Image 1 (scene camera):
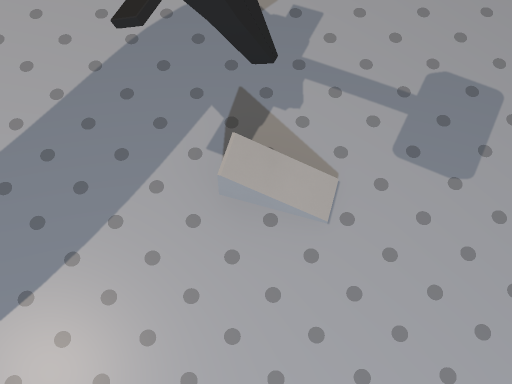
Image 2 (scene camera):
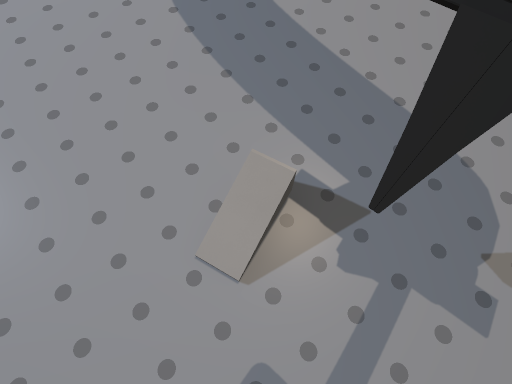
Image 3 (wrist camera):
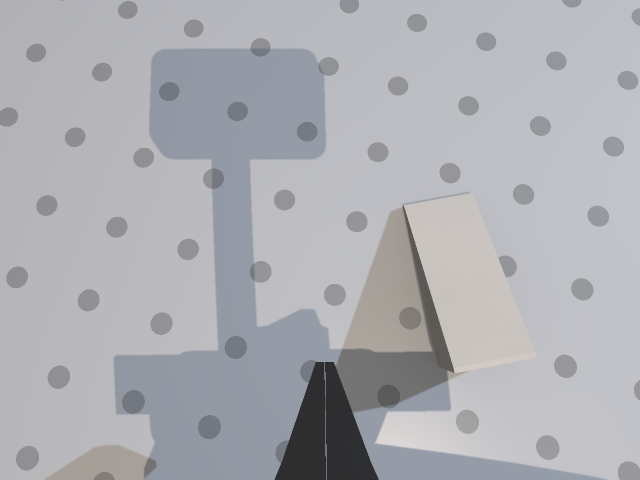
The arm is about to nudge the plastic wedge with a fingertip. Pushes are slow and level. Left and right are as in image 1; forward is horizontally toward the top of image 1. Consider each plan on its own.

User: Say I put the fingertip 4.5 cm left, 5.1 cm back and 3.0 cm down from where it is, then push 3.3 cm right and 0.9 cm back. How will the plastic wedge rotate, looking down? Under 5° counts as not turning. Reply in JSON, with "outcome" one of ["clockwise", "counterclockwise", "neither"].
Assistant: {"outcome": "neither"}

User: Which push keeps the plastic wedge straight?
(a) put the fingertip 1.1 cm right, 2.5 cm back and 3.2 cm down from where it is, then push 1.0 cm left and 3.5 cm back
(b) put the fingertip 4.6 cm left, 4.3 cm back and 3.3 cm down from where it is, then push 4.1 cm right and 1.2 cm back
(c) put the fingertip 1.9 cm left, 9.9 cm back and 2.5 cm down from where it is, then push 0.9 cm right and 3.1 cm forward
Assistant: (a)

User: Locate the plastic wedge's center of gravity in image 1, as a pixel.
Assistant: [265, 177]

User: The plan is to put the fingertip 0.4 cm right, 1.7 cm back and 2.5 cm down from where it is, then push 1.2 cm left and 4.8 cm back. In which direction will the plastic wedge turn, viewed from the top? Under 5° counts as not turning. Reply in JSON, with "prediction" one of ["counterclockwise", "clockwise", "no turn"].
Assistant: {"prediction": "counterclockwise"}

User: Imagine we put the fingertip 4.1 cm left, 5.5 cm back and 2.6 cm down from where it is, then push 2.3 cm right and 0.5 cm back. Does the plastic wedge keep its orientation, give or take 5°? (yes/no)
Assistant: yes

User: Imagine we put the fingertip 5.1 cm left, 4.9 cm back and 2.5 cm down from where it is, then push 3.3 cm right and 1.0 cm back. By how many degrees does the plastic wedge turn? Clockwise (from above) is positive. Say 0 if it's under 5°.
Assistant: 0
